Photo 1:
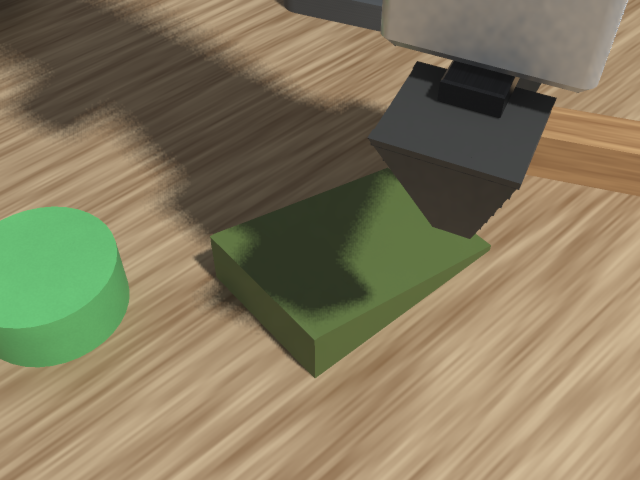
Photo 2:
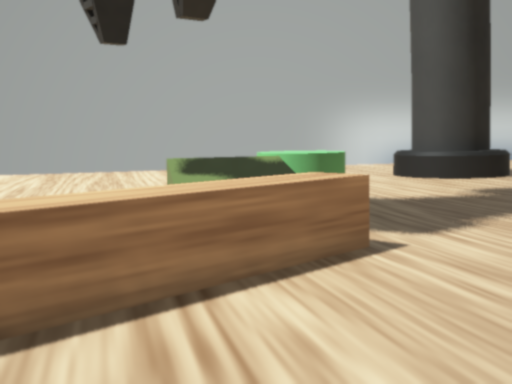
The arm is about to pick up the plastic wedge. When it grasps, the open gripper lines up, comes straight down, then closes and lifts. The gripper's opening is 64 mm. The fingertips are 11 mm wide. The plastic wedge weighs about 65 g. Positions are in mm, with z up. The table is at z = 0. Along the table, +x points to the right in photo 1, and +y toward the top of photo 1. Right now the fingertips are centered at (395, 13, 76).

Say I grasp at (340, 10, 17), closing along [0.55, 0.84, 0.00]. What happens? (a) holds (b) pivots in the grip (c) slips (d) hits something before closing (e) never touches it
c
